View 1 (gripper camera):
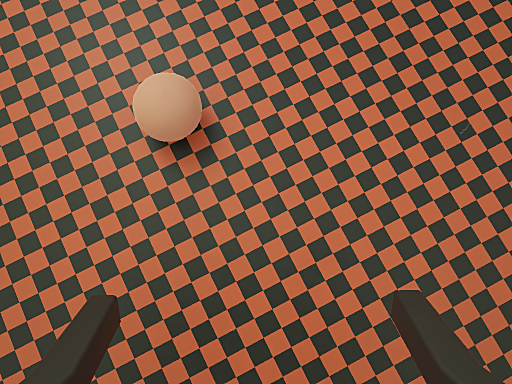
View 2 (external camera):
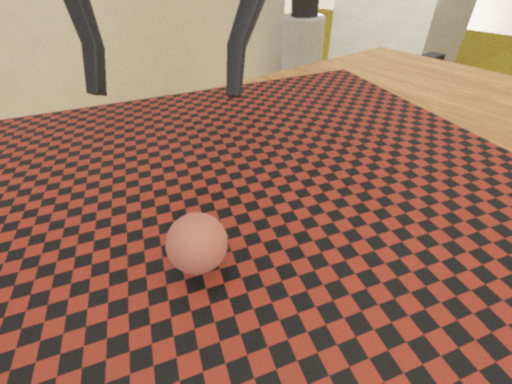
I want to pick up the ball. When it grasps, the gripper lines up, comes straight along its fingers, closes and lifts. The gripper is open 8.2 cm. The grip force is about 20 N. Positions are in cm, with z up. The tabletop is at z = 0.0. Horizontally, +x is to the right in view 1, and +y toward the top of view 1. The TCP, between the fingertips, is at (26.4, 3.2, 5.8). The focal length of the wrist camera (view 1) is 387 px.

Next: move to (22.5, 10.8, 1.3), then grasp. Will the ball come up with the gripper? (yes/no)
yes

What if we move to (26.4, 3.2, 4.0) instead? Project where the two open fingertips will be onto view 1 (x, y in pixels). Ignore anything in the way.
(136, 303) and (374, 299)

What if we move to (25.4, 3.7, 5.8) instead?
(88, 292) and (359, 287)

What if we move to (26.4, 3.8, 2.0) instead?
(152, 283) and (358, 280)

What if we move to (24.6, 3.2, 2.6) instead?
(99, 300) and (316, 296)

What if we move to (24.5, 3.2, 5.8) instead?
(55, 310) and (330, 305)

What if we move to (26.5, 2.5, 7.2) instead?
(99, 346) and (415, 341)

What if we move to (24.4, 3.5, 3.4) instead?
(87, 293) and (314, 289)
